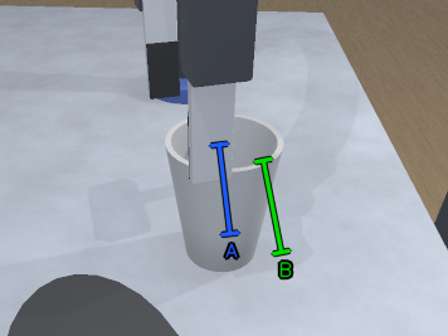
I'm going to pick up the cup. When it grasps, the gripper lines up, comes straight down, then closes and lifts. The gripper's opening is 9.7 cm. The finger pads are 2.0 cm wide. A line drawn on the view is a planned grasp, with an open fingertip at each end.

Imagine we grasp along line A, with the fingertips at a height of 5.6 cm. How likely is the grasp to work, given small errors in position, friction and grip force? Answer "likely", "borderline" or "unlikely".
likely
